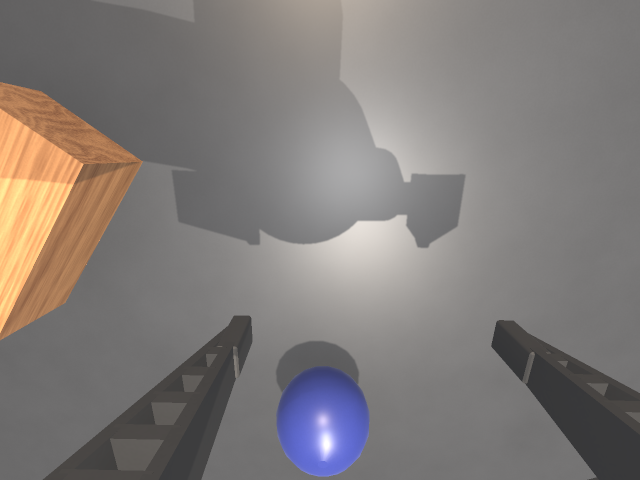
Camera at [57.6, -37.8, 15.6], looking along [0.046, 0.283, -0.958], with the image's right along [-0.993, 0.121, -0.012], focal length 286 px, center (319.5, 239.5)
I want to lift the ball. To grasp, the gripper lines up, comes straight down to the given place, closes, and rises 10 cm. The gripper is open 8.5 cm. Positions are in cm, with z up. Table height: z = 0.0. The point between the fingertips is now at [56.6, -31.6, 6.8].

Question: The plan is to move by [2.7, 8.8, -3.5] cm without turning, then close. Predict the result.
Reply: It's held firmly, and lifts cleanly.
